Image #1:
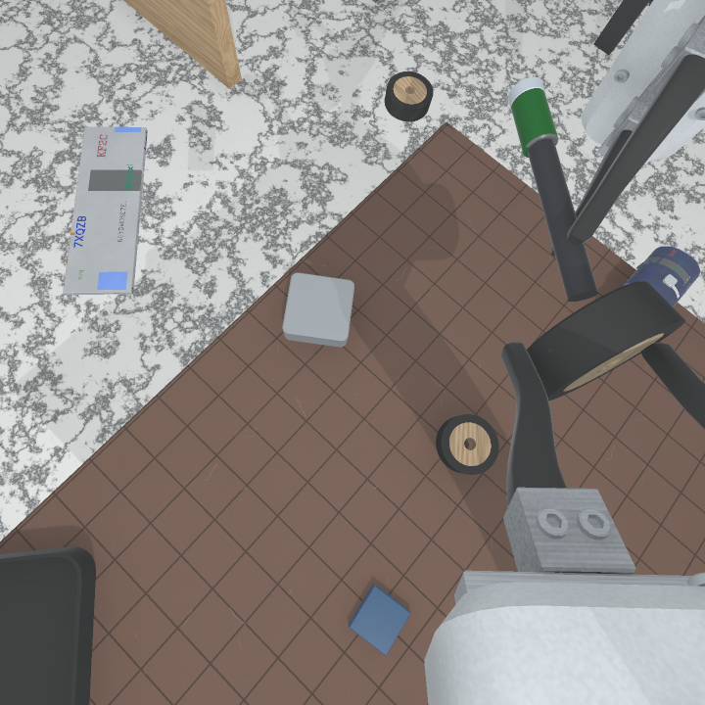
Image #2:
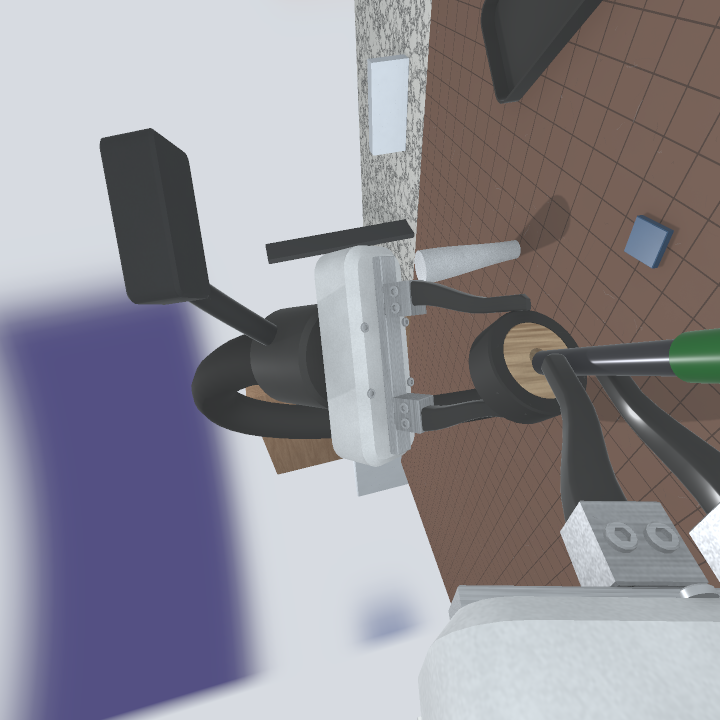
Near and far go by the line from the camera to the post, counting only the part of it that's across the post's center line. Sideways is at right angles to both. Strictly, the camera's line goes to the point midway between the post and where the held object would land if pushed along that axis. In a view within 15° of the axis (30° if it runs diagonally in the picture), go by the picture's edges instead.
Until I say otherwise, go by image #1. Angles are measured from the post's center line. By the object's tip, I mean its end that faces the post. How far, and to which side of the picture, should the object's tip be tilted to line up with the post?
22° to the right
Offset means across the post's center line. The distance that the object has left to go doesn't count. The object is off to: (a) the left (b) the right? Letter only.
a
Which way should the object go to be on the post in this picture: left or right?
right
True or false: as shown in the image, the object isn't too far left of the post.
False
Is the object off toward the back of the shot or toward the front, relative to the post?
Toward the back
